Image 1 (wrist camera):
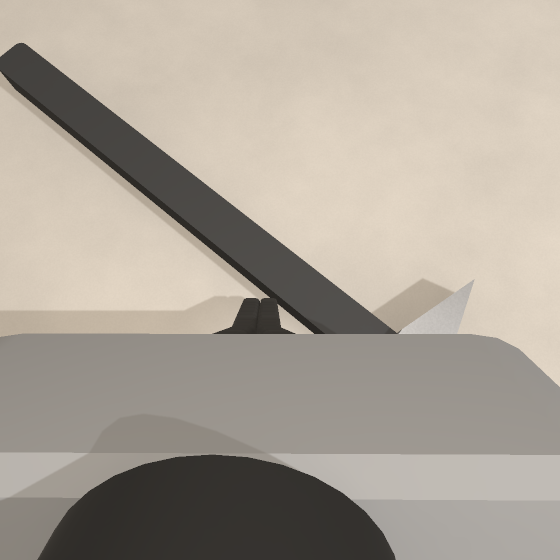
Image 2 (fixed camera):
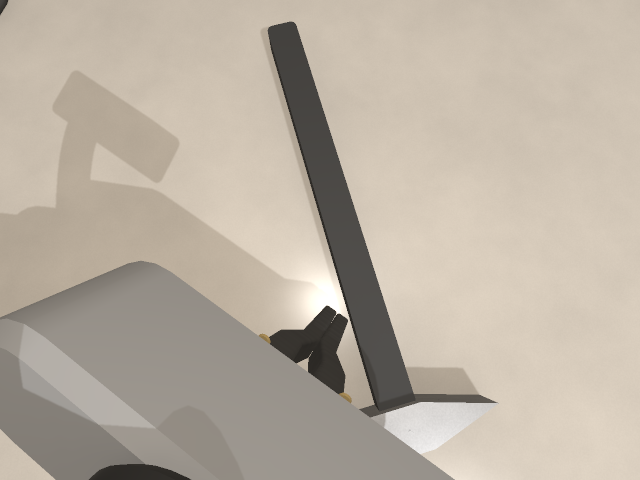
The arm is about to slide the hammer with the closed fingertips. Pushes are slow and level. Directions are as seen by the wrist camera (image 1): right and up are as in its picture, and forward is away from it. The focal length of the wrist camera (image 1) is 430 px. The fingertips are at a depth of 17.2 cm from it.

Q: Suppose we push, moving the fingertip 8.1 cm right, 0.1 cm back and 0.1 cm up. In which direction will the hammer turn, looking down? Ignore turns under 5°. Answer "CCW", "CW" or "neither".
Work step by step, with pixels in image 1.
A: The push goes from (260, 314) to (463, 311).
In image 1, it goes mostly right.
The center of mass is at (357, 342). Projected to the push's height, it's at (360, 339).
The push's line passes above the center of mass.
Pushing right, above the center of mass, turns it clockwise.
Answer: CW
